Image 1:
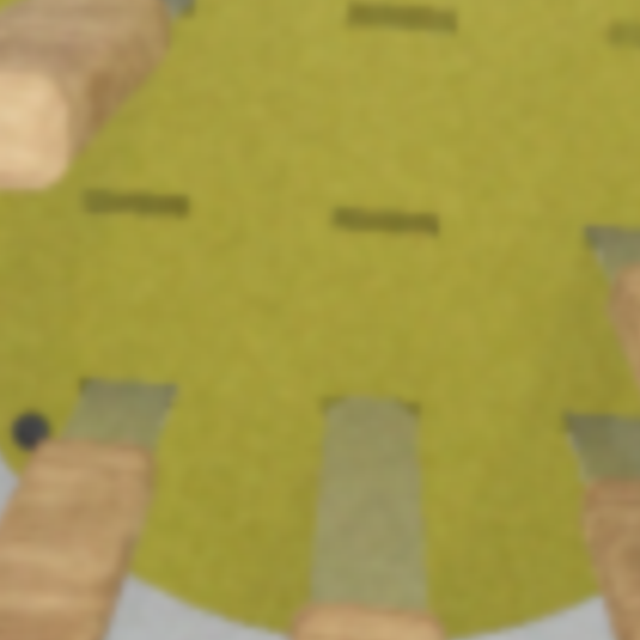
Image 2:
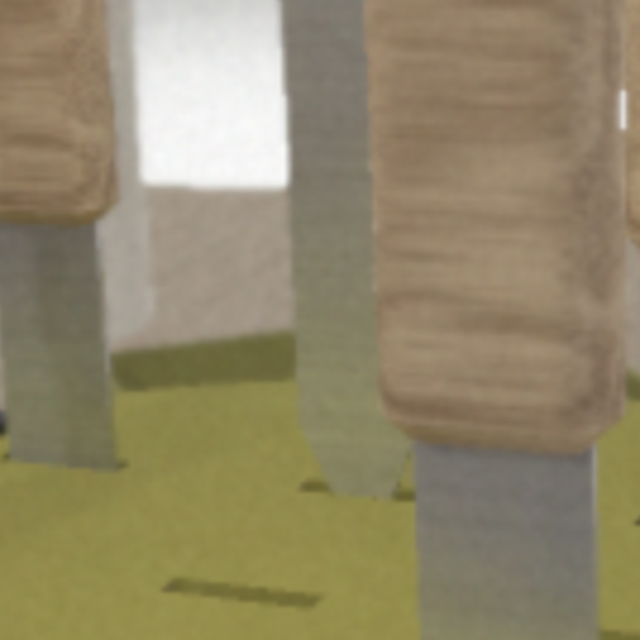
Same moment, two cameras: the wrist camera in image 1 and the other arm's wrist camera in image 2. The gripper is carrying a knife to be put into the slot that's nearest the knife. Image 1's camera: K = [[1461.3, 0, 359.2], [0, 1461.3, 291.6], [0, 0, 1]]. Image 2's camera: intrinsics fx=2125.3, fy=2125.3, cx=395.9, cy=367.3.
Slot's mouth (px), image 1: (370, 409)
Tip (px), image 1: (371, 399)
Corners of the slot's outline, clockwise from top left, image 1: (320, 395), (422, 402), (420, 422), (319, 415)
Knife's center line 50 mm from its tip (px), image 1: (369, 541)
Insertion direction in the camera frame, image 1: [0.01, -0.31, 0.95]
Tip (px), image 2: (362, 495)
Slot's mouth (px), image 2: (369, 491)
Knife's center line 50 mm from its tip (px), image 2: (343, 46)
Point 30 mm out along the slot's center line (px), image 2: (358, 230)
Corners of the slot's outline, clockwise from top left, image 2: (294, 489), (308, 479), (444, 493), (432, 503)
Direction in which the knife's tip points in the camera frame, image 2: [0.03, 0.96, 0.27]
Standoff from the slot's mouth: 0.2 mm
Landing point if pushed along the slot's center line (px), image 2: (362, 496)
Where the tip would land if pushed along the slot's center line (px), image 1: (371, 399)

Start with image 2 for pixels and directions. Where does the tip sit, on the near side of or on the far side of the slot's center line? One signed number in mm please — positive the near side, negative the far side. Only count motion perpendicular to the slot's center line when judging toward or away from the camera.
1.6

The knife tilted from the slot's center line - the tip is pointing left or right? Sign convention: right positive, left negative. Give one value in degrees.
-0.1
